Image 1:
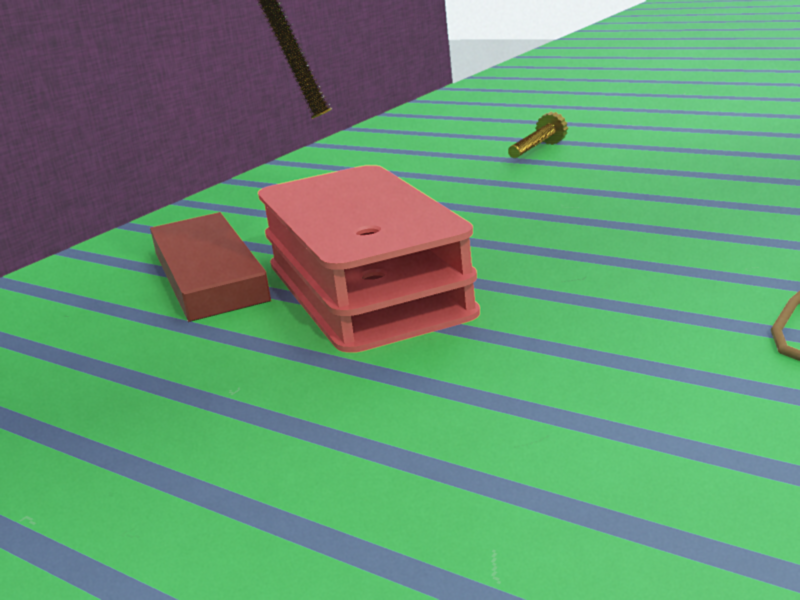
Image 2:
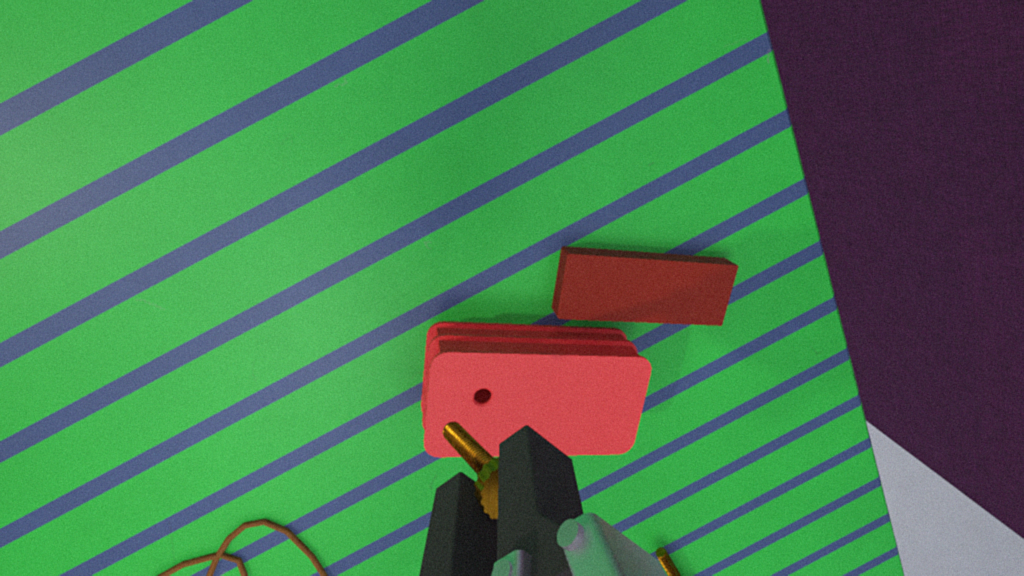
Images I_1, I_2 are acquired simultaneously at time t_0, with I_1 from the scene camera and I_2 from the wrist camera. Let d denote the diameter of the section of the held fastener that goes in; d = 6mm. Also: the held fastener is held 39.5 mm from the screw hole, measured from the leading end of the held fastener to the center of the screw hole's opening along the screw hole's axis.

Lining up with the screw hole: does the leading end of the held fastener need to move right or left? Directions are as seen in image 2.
right
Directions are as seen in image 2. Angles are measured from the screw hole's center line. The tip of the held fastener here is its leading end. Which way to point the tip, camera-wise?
Toward the camera.
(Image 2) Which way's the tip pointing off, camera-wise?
Away from the camera.
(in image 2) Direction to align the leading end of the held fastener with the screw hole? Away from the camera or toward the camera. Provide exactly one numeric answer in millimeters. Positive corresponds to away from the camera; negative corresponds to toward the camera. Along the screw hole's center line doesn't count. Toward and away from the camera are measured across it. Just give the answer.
16.9
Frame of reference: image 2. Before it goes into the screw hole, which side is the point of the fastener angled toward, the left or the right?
It's angled toward the left.
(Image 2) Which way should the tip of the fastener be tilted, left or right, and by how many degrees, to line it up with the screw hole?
Right, 16 degrees
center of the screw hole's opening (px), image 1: (367, 230)
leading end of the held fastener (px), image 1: (321, 114)
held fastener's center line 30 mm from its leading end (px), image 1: (268, 2)
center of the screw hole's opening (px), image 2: (483, 397)
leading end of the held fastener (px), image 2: (451, 430)
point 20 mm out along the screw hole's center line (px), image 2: (491, 428)
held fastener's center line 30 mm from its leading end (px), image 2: (492, 472)
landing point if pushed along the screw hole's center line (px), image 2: (441, 365)
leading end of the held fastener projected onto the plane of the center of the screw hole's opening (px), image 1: (342, 257)
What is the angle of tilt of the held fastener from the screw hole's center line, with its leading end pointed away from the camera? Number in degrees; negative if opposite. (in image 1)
-9
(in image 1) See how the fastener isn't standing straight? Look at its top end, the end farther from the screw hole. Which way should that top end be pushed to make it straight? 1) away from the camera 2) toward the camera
2
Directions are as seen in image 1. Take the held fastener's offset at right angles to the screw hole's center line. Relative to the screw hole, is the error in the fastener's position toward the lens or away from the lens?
Toward the lens
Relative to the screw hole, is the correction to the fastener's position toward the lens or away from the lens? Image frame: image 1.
Away from the lens
